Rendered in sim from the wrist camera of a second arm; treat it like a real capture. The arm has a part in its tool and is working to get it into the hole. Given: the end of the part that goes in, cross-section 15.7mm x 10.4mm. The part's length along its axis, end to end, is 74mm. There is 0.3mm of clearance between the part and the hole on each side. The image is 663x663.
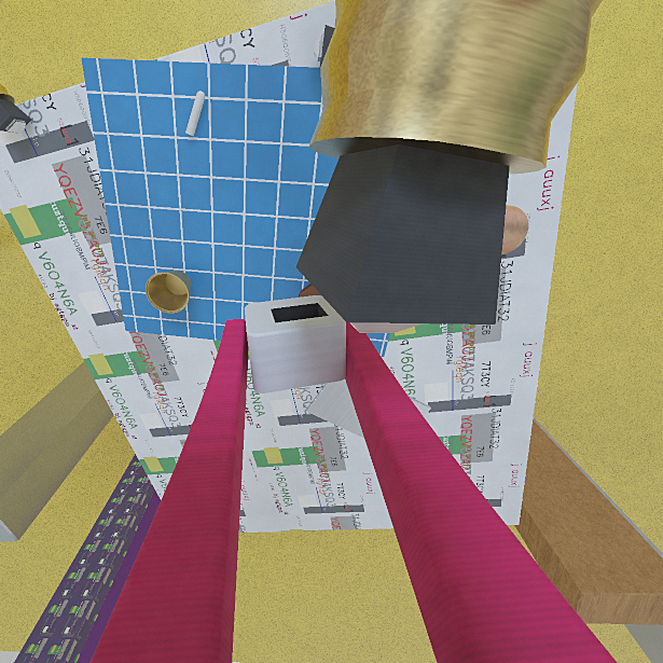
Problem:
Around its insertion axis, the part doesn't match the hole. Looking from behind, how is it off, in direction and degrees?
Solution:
Counter-clockwise by 4°
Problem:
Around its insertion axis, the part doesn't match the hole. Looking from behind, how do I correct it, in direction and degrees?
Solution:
Clockwise by 4°
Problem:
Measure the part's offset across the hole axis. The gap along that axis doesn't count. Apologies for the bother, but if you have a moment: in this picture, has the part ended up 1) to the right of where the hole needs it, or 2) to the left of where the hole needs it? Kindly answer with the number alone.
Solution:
1
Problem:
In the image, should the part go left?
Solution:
Yes
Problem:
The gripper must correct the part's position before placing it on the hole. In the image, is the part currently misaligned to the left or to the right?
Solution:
To the right
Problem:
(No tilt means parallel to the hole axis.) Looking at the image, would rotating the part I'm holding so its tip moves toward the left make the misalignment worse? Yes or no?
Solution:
Yes
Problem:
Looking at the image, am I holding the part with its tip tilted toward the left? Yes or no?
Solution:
Yes
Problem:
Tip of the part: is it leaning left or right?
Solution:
Left.
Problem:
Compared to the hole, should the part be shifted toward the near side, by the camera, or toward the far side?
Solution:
Toward the far side, 32 mm.
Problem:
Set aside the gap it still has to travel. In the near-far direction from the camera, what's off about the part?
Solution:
It's too near the camera.
